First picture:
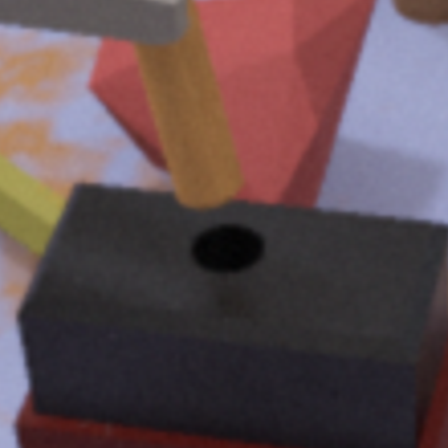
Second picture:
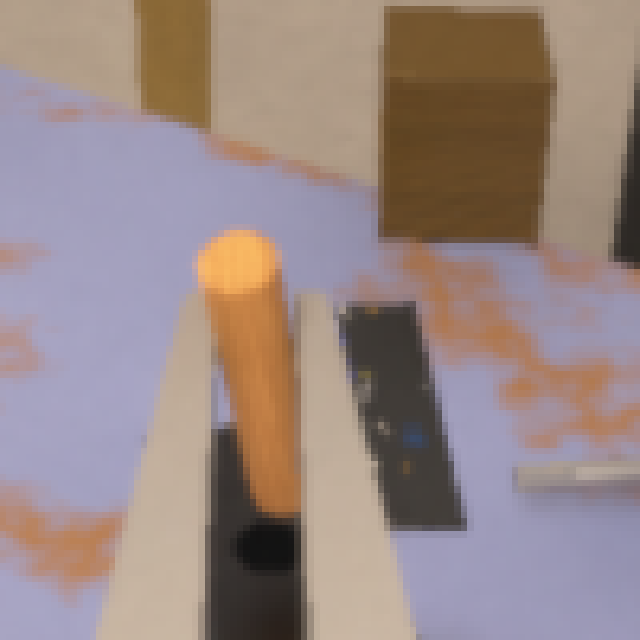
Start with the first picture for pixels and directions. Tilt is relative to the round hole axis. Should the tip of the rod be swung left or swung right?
It should be swung left.
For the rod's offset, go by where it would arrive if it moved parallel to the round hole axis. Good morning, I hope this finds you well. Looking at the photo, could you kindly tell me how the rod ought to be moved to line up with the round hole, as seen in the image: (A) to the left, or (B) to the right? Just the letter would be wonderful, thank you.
B
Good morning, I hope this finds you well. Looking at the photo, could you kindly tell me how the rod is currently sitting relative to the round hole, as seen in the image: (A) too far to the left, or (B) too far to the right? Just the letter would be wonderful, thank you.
A
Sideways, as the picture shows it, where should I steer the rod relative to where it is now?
Further right
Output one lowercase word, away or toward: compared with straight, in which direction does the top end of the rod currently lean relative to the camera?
away
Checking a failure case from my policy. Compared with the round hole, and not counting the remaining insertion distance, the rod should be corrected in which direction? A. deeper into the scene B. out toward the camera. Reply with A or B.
A
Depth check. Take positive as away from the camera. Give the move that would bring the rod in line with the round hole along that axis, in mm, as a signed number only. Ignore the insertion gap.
+1.1
